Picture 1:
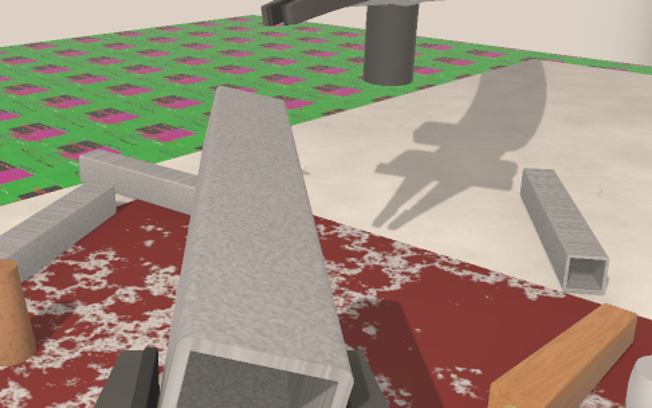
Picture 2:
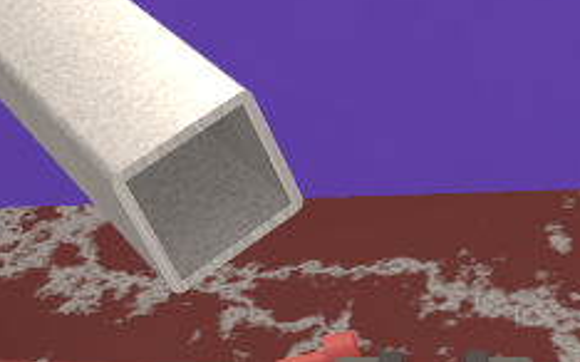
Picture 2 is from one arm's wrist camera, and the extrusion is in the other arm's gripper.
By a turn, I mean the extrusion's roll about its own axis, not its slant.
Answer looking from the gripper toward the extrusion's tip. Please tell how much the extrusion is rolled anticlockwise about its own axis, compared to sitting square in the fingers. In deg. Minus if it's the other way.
-13.4
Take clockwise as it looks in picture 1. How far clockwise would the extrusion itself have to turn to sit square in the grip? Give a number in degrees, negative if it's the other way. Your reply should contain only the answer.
-13.4
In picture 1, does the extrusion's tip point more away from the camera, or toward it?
away
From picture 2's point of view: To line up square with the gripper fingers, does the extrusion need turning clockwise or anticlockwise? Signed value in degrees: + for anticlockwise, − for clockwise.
-13.4
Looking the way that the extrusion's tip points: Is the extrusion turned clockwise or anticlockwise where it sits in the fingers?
clockwise
